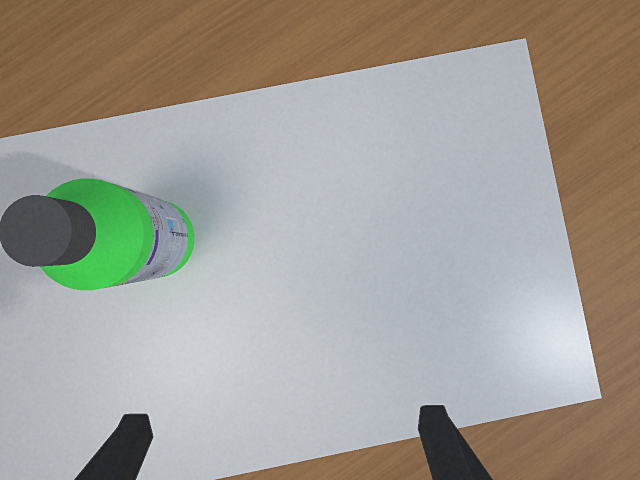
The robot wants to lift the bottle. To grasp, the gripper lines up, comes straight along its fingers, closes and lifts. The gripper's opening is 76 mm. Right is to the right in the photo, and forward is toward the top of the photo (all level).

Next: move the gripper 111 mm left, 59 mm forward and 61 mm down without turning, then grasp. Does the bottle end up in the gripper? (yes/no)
yes
